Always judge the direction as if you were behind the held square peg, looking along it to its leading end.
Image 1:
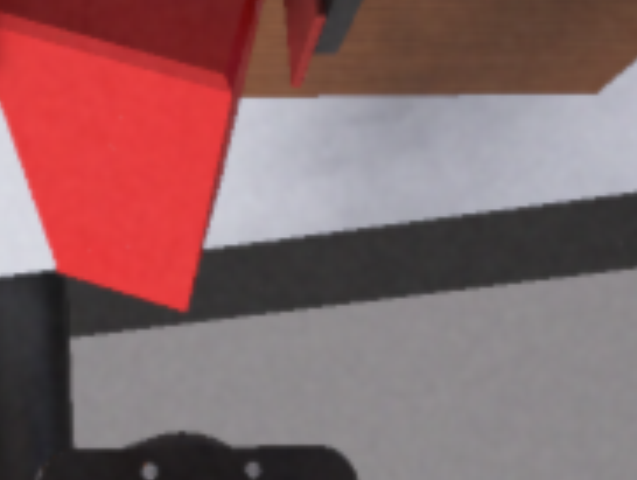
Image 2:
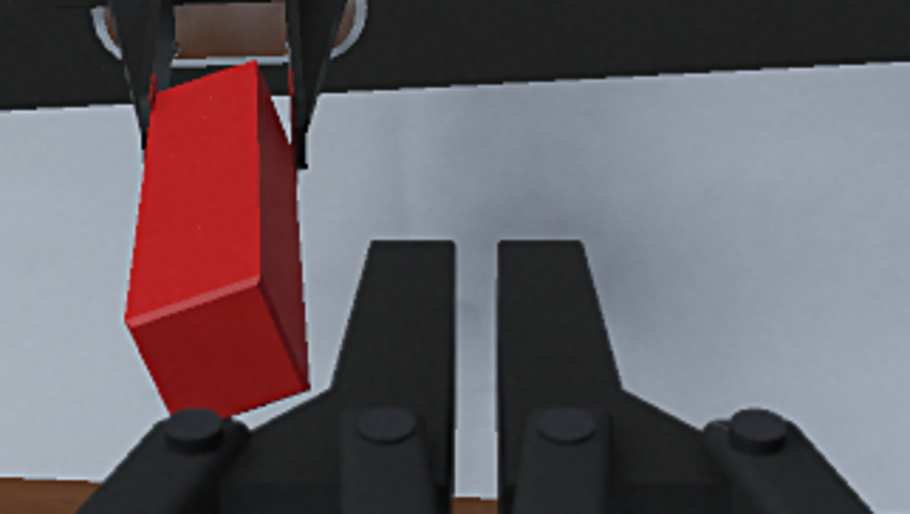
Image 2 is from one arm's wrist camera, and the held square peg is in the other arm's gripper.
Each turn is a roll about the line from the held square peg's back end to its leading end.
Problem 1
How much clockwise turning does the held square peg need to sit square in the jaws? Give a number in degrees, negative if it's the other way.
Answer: -18

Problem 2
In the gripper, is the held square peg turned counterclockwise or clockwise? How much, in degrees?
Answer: clockwise, 18°

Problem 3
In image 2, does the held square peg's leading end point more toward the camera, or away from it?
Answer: toward

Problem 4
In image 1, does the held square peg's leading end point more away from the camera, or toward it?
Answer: away
